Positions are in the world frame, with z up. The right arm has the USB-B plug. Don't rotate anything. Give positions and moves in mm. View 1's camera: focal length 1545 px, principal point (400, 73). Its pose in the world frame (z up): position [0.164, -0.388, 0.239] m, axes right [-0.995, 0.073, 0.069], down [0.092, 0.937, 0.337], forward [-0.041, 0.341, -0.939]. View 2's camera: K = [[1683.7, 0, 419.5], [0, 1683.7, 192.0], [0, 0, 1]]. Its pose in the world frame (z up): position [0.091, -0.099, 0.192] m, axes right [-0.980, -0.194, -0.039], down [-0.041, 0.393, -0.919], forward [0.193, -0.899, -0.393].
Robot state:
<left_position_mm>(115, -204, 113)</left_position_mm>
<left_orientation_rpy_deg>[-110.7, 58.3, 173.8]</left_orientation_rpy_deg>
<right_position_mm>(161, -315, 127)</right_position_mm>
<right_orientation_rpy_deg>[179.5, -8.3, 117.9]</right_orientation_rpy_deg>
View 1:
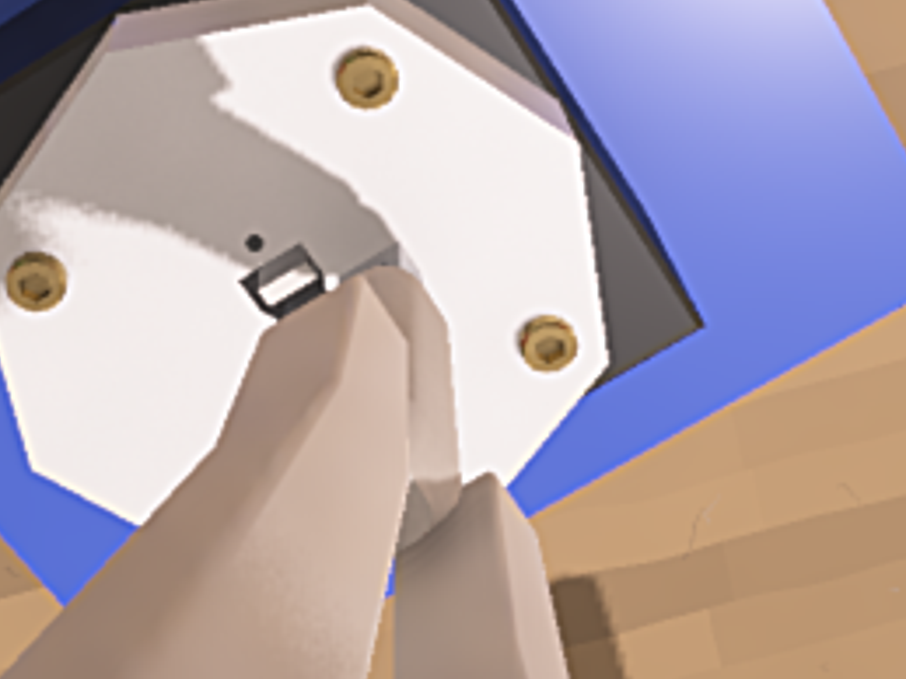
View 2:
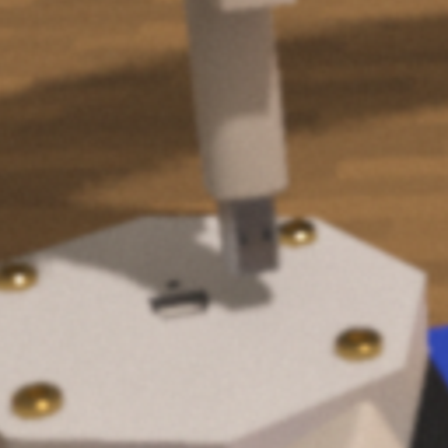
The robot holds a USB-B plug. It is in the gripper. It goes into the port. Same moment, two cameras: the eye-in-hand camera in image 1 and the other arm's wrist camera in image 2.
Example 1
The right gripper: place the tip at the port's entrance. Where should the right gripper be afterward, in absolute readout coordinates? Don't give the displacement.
(172, -313, 121)

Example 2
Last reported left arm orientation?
[-110.7, 58.3, 173.8]
